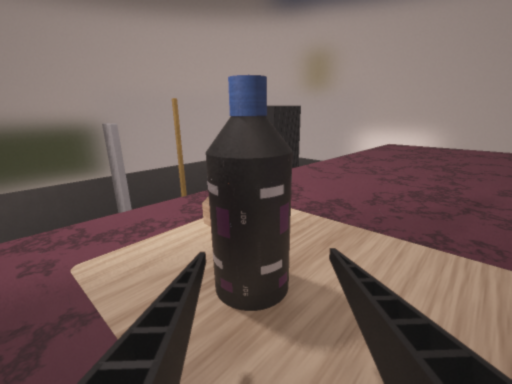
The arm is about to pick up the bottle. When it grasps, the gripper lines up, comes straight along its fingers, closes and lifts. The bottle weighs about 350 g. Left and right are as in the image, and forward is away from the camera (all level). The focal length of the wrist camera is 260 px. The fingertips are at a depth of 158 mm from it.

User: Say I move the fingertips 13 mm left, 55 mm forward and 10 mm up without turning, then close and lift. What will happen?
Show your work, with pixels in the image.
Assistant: Open fingertips: [201, 208] and [294, 206]
Their height above the table: 79 mm
Way in: clear.
The fingers overlap it by 25 mm from their tips.
Width at the pads: 63 mm
Once gripped, the pads press on it about 15° from head-on.
Weight: about 350 g
Center of mass: [250, 212]
The pads can hold that.
Answer: It's held firmly, and lifts cleanly.

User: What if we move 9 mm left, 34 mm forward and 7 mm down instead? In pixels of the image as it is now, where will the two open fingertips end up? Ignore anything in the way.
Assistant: [202, 240] and [303, 237]

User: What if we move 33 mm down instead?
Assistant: [209, 302] and [325, 298]

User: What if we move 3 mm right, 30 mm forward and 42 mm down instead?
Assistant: [221, 283] and [318, 281]

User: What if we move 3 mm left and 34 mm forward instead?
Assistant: [210, 231] and [312, 229]
